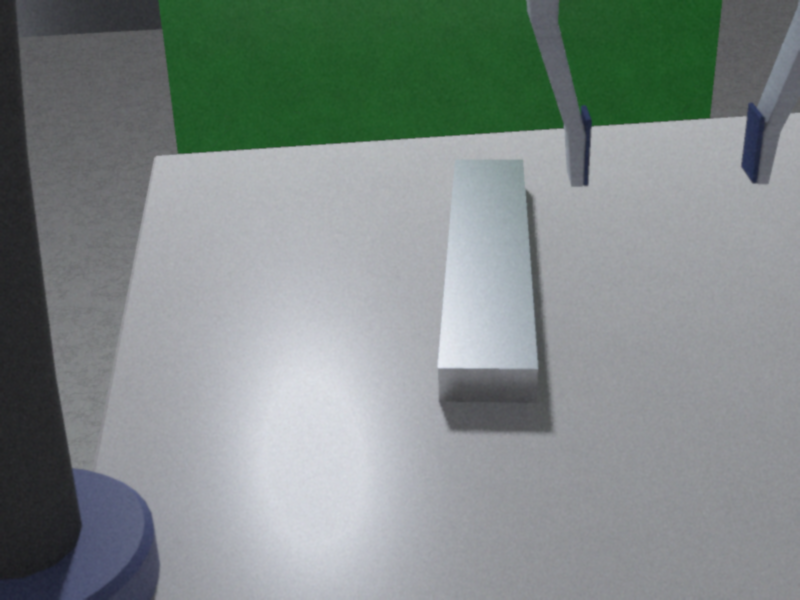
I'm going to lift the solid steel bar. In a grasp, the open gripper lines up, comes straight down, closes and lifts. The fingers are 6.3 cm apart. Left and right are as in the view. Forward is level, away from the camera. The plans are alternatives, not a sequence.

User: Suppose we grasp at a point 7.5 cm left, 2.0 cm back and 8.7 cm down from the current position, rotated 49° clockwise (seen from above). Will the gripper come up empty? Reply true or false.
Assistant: true

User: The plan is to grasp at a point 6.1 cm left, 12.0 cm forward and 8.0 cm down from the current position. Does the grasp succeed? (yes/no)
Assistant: no

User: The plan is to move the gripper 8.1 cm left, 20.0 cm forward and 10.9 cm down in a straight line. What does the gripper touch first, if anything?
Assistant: The solid steel bar
